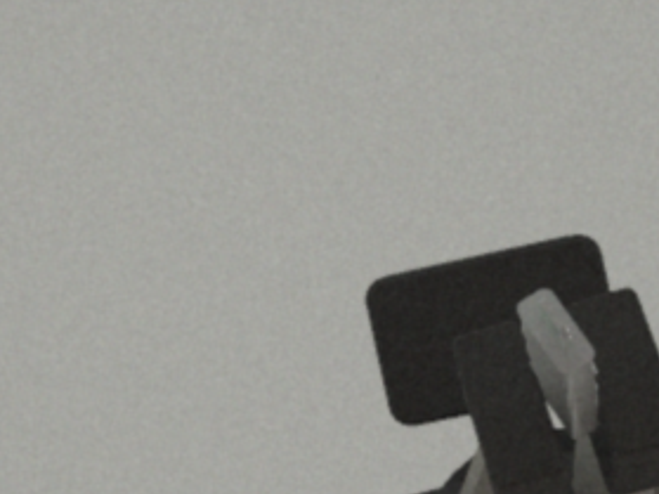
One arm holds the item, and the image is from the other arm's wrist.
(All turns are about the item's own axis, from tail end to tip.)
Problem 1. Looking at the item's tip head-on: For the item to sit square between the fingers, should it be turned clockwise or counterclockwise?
Clockwise
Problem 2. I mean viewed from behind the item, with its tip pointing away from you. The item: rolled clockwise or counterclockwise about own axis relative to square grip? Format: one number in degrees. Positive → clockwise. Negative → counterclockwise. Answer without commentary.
+16
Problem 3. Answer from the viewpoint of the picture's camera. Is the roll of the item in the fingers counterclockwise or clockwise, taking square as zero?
Counterclockwise
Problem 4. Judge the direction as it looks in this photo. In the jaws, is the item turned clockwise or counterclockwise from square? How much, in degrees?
16° counterclockwise
